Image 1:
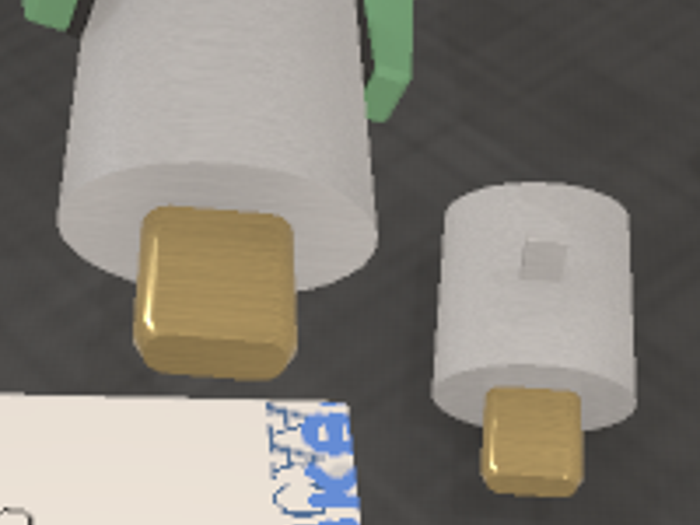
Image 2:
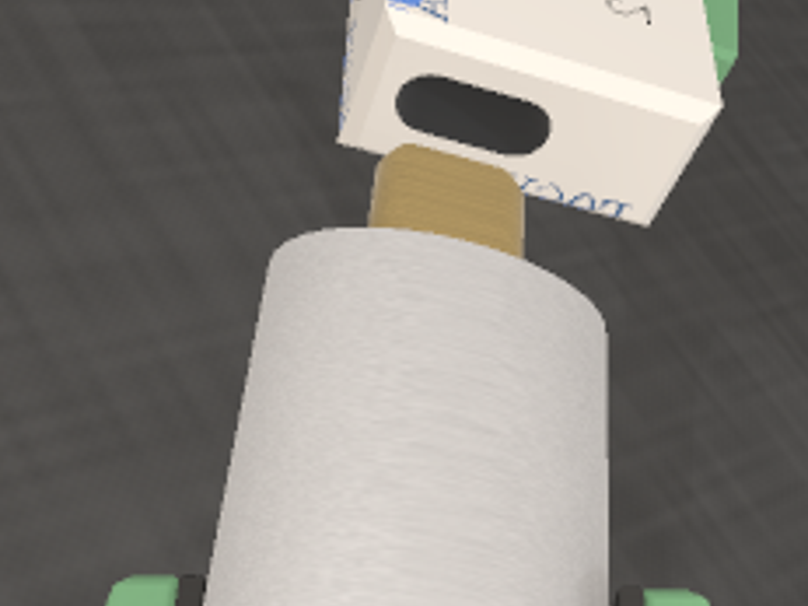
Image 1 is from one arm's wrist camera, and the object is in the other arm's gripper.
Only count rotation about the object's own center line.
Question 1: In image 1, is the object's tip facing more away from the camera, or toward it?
toward

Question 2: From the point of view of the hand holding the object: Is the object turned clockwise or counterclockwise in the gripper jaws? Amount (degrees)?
15° clockwise
